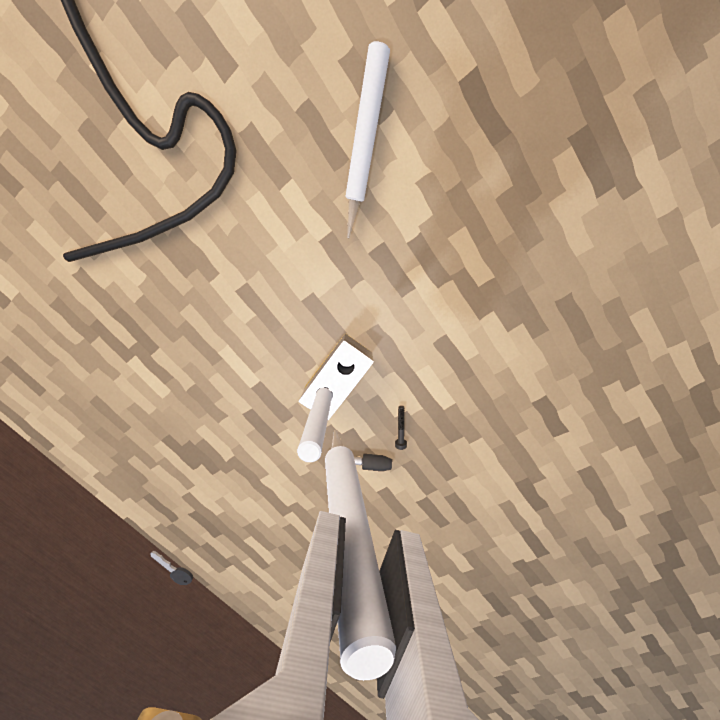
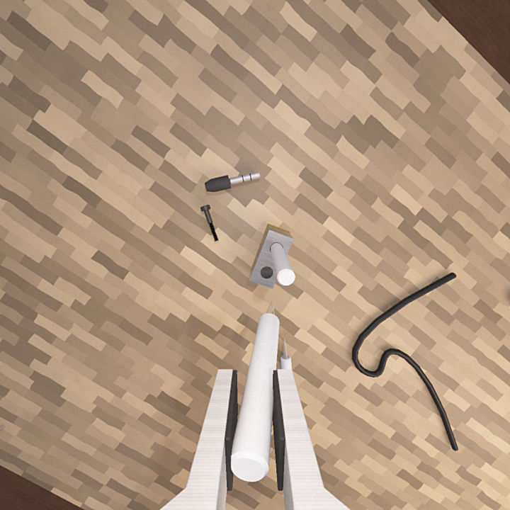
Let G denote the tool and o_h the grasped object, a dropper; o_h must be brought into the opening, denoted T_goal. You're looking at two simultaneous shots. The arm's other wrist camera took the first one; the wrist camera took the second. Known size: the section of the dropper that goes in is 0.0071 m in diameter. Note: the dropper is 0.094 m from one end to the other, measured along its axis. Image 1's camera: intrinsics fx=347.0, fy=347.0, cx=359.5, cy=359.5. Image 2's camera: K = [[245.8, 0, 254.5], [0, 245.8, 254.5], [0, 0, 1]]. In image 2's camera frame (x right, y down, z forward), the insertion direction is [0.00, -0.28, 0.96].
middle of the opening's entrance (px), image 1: x=345, y=366
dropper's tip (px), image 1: x=335, y=431
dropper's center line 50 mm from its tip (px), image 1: x=346, y=506
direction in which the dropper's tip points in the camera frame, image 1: [-0.14, -0.28, 0.95]
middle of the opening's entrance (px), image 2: x=266, y=272
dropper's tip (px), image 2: x=271, y=302
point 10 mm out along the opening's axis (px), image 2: x=267, y=276
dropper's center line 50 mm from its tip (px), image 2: x=264, y=356
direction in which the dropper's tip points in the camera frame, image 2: [0.13, -0.30, 0.94]
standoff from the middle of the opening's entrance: 75 mm
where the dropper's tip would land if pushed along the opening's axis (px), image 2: x=266, y=264
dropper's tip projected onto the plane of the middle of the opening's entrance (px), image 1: x=343, y=377
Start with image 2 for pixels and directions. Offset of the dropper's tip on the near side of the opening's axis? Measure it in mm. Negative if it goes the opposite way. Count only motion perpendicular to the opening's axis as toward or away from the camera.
8
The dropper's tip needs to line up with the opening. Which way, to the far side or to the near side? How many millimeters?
far side, 8 mm
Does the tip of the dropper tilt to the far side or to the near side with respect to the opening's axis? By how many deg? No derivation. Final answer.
near side, 1°
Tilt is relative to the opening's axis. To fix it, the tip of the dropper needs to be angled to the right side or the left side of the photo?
It needs to be angled to the left side.
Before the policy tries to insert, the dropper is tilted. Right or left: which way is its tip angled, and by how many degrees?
Right, 8 degrees
